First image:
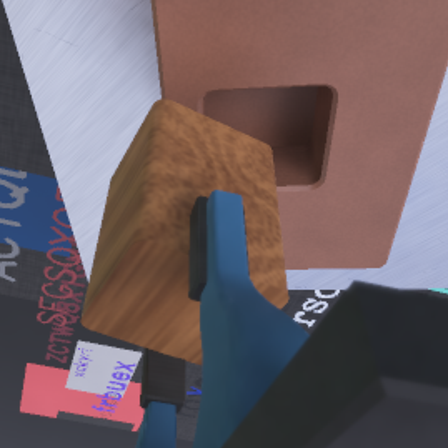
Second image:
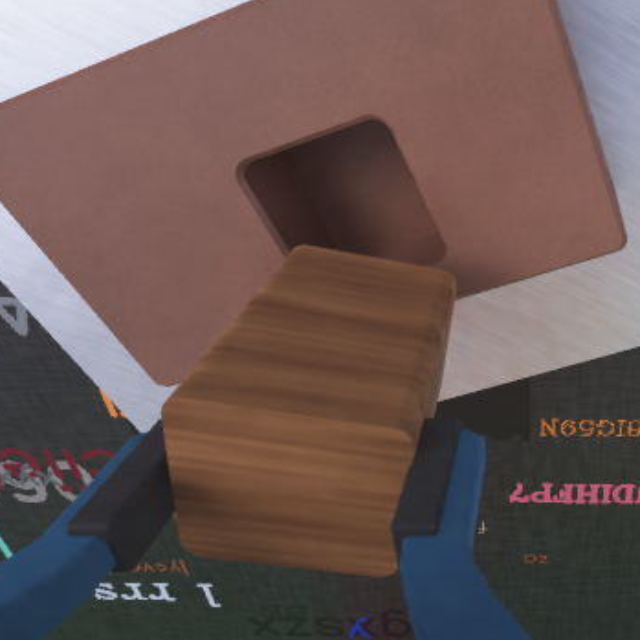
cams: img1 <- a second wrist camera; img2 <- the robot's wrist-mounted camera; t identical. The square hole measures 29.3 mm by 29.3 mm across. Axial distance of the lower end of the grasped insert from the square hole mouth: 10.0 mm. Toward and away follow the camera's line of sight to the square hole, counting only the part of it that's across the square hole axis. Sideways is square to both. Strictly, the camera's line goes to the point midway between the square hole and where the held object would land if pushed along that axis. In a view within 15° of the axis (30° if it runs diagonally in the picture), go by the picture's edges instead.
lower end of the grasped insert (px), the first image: (187, 168)
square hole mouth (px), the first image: (264, 144)
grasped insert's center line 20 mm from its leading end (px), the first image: (183, 231)
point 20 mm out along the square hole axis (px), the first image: (271, 200)
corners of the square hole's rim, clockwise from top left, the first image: (201, 94), (335, 86), (320, 187), (205, 191)
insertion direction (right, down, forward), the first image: [0.07, -0.71, 0.70]
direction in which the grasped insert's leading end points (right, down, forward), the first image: [0.09, -0.72, 0.69]
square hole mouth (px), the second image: (347, 216)
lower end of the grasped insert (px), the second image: (371, 325)
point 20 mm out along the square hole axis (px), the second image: (307, 265)
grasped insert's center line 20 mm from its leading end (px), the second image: (338, 396)
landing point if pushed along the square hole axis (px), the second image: (384, 298)
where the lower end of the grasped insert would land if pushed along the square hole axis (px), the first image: (188, 142)
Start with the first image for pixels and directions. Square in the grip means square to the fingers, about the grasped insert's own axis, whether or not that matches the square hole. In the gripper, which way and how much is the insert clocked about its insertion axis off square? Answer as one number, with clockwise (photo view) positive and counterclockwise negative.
13°
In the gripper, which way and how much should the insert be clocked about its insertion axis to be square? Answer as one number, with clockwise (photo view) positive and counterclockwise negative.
-13°
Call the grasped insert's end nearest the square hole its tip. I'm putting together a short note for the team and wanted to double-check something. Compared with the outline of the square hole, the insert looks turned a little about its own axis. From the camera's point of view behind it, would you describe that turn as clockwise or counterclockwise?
Clockwise
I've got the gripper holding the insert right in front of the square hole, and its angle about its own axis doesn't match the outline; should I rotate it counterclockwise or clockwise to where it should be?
Rotate it 31° counterclockwise.
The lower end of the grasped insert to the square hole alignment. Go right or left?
right
